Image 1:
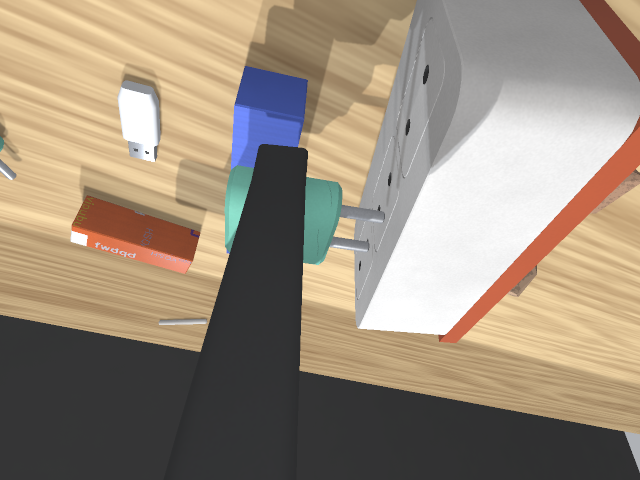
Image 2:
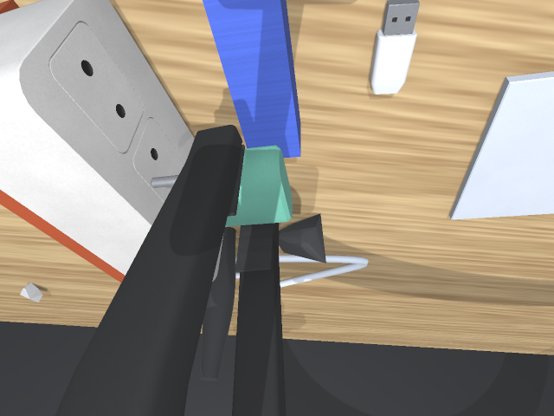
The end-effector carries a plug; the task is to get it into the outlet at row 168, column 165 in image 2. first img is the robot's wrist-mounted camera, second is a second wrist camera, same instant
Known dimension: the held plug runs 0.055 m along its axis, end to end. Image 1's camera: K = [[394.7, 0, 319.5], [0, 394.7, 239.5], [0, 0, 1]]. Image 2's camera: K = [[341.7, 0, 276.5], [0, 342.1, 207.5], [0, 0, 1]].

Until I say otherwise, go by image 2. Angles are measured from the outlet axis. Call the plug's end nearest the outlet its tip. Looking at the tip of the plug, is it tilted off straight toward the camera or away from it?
Toward
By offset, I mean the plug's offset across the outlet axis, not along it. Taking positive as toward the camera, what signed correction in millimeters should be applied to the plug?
-13.6 mm
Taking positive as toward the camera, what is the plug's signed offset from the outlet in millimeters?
+13.6 mm
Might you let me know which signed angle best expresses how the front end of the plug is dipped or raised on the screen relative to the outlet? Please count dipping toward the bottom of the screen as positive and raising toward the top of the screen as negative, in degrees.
-3°
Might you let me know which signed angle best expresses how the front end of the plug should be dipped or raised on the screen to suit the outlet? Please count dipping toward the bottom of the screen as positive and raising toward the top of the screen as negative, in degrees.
+3°
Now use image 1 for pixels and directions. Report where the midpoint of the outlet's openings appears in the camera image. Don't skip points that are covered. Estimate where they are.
[383, 196]
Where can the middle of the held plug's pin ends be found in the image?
[375, 233]
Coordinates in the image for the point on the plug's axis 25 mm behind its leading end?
[310, 223]
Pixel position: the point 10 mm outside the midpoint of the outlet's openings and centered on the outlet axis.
[359, 193]
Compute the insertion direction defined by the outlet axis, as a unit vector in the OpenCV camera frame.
[0.99, 0.09, 0.06]
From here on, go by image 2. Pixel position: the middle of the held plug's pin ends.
[162, 196]
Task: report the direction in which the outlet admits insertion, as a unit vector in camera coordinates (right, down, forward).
[-0.96, 0.13, 0.23]
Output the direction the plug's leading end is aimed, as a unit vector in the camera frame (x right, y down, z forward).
[-0.98, 0.08, 0.16]
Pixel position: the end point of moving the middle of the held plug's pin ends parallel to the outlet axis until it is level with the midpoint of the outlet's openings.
[154, 198]
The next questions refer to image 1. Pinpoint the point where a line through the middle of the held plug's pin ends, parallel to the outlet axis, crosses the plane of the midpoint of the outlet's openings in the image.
[386, 234]
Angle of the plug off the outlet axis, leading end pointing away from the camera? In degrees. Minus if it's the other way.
4
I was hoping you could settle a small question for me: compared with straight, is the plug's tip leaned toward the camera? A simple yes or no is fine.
No
